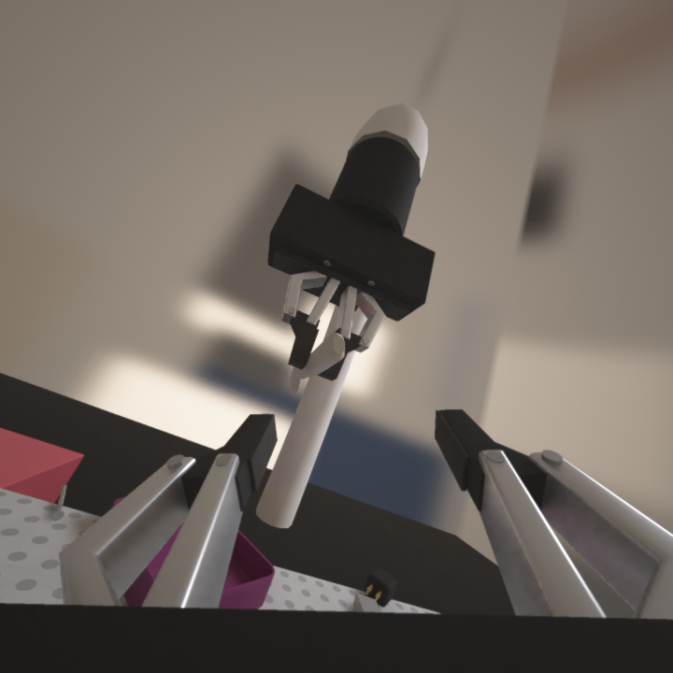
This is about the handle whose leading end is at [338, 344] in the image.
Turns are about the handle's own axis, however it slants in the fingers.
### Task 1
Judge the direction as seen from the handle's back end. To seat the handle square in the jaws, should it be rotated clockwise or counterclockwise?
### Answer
counterclockwise

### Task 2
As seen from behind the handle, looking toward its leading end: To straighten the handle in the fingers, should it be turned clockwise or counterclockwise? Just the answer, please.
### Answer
counterclockwise

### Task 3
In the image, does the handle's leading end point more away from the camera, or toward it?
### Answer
toward
